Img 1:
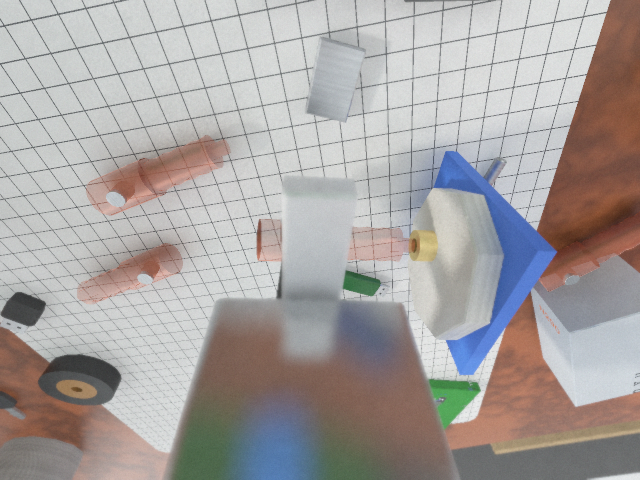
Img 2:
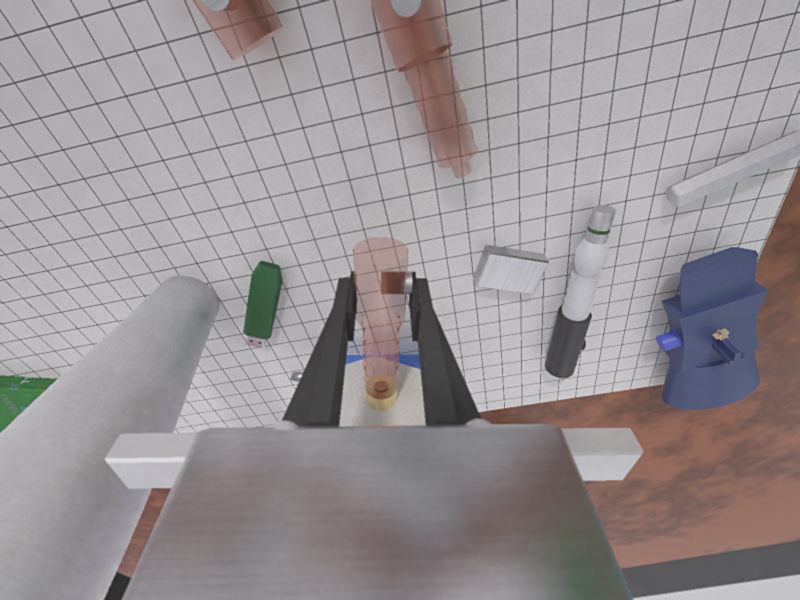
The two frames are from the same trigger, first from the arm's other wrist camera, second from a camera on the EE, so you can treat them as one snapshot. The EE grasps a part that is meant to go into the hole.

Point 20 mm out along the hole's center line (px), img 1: (363, 243)
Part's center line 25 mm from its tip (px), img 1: (348, 243)
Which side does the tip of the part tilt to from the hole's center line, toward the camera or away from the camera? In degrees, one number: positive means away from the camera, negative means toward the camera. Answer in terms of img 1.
0
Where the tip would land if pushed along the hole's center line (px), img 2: (380, 386)
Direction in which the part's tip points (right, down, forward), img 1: [1.00, 0.04, 0.07]
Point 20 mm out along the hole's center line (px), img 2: (381, 348)
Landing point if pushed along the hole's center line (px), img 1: (414, 245)
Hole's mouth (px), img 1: (414, 245)
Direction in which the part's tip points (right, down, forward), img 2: [-0.03, 0.79, 0.61]
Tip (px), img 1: (412, 245)
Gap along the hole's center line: 0.6 mm
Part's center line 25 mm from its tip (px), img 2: (380, 336)
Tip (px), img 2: (380, 385)
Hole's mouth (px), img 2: (381, 386)
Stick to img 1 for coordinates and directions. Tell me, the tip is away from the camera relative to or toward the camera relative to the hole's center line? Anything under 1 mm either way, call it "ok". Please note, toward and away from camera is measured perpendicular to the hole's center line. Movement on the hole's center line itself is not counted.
ok
